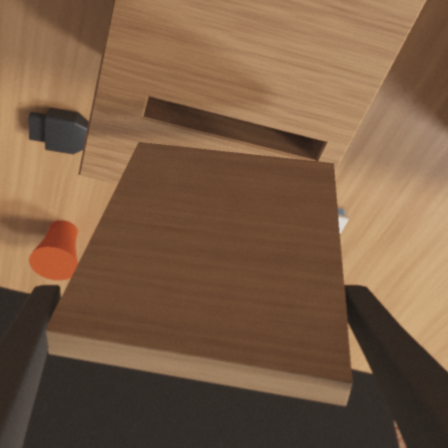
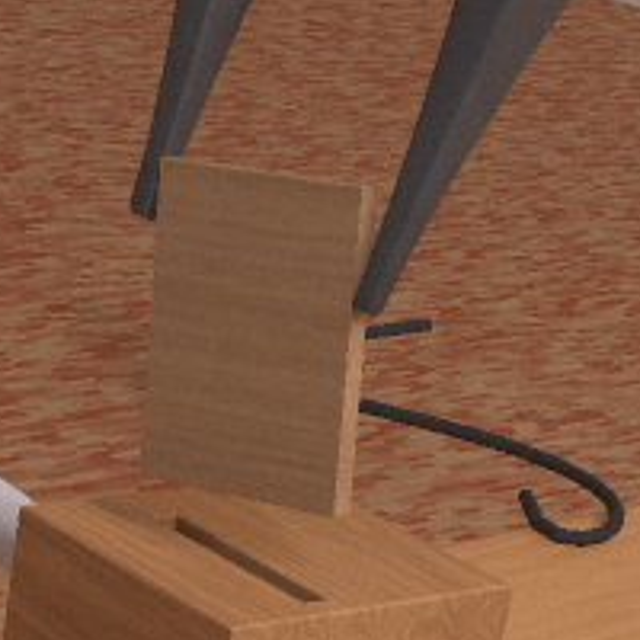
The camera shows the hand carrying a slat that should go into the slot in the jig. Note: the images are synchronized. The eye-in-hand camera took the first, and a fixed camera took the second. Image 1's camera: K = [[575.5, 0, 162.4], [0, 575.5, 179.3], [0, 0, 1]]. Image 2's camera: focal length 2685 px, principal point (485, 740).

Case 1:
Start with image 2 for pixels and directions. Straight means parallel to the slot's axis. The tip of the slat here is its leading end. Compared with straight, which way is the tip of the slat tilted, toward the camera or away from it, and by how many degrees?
Toward the camera, 7°
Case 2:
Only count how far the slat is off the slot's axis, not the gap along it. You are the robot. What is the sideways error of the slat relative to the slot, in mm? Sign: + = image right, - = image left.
-1 mm
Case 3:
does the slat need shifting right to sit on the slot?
yes
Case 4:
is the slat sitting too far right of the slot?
no
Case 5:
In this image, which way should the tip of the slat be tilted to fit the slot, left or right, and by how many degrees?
Left, 5 degrees
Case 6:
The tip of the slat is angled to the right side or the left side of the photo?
It is angled to the right side.
